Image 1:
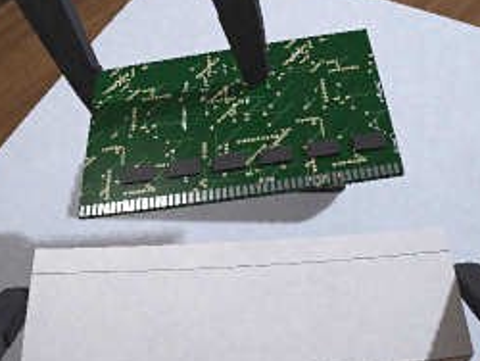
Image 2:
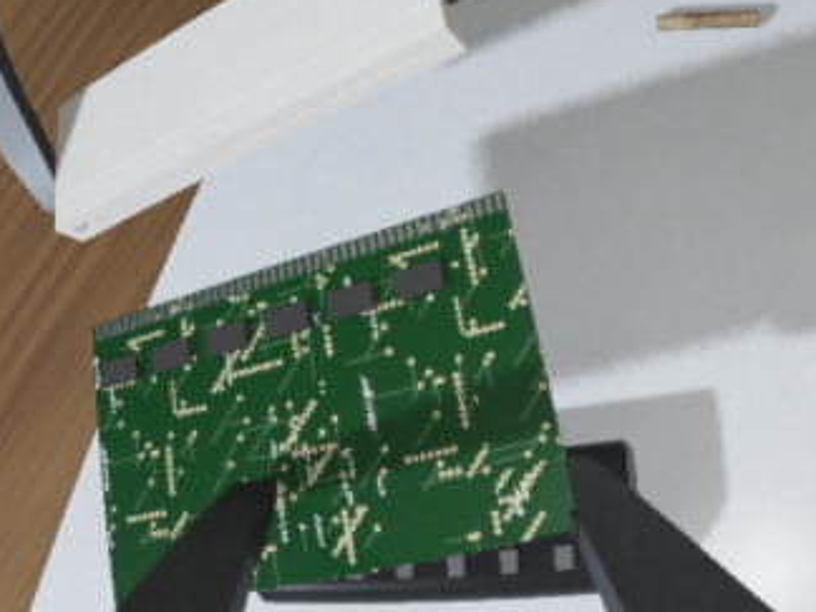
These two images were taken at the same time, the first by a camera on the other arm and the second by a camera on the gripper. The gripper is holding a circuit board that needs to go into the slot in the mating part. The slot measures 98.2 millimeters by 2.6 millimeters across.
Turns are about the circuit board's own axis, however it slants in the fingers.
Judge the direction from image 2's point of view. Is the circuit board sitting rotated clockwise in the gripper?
no
